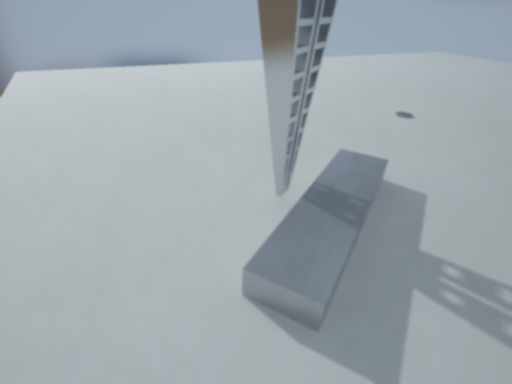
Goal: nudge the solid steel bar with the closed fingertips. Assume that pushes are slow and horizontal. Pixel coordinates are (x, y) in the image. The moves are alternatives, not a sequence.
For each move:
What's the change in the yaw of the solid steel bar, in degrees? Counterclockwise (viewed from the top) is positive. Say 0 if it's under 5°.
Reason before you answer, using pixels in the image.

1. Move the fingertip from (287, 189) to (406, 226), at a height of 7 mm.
Center of mass: (333, 211)
Looking along the push, its line passes 10 mm left of the center of mass.
Pushing on the left turns it clockwise.
Answer: -35

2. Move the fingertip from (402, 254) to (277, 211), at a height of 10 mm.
Center of mass: (333, 211)
Looking along the push, its line passes 20 mm left of the center of mass.
Pushing on the left turns it clockwise.
Answer: -35

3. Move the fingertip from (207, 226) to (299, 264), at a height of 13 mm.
Center of mass: (333, 211)
Looking along the push, its line passes 56 mm right of the center of mass.
Pushing on the right turns it counterclockwise.
Answer: 13

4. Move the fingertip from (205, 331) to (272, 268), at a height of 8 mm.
Center of mass: (333, 211)
The line of the push goes through the center of mass.
That leaves almost no lever to turn it.
Answer: 0

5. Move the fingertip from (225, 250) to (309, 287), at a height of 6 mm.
Center of mass: (333, 211)
Looking along the push, its line passes 59 mm right of the center of mass.
Pushing on the right turns it counterclockwise.
Answer: 18

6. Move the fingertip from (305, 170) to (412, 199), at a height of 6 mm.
Center of mass: (333, 211)
Looking along the push, its line passes 45 mm left of the center of mass.
Pushing on the left turns it clockwise.
Answer: -40
